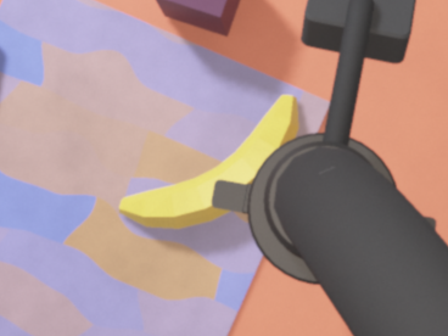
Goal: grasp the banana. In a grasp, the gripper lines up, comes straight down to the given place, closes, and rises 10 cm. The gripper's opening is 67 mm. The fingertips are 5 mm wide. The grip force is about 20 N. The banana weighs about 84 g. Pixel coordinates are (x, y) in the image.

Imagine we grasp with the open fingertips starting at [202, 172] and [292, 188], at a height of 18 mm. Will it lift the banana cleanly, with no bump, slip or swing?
No.
